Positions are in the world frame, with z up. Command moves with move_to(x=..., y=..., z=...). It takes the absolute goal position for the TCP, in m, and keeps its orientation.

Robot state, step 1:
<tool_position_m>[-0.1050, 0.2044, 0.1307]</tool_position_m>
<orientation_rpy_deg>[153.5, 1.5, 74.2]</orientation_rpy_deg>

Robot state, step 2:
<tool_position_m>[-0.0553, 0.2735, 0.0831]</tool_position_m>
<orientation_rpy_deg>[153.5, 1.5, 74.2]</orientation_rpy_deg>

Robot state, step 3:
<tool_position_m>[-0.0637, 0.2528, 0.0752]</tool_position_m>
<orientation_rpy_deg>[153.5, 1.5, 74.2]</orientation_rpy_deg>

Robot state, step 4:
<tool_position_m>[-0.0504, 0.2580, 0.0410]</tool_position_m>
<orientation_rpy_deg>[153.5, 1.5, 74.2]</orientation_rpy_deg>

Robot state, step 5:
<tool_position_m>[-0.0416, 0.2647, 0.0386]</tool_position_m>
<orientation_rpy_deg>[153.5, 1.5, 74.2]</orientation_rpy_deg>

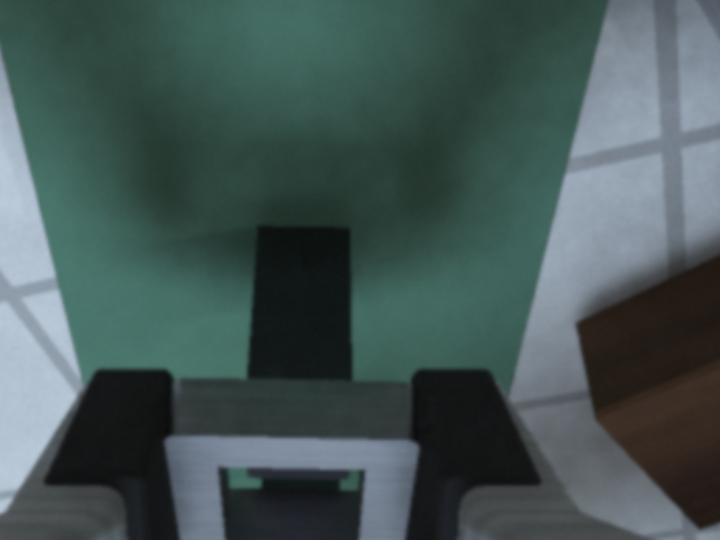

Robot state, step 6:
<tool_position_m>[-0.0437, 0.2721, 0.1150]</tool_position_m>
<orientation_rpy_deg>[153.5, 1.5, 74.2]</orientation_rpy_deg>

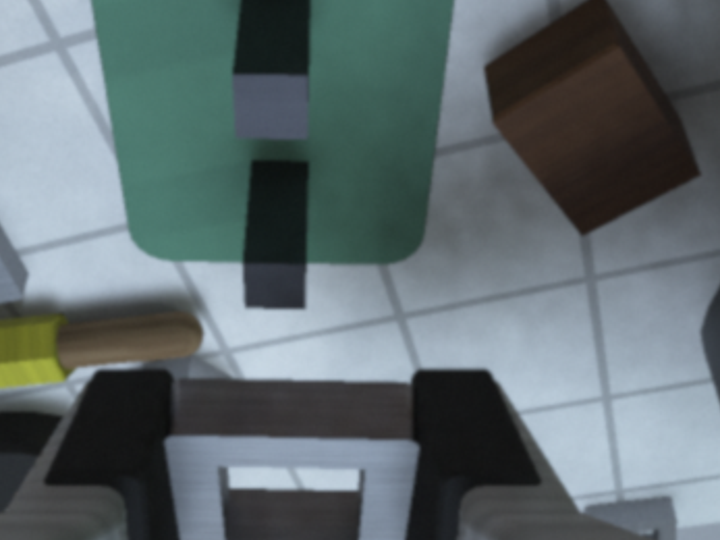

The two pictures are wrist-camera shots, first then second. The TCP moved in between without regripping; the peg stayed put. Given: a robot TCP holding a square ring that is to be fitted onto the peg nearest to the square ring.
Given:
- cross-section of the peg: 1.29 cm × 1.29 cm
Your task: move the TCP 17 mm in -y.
move_to(x=-0.0437, y=0.2551, z=0.1150)
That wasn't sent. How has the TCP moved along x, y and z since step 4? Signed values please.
[0.0067, 0.0141, 0.0740]
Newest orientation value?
[153.5, 1.5, 74.2]
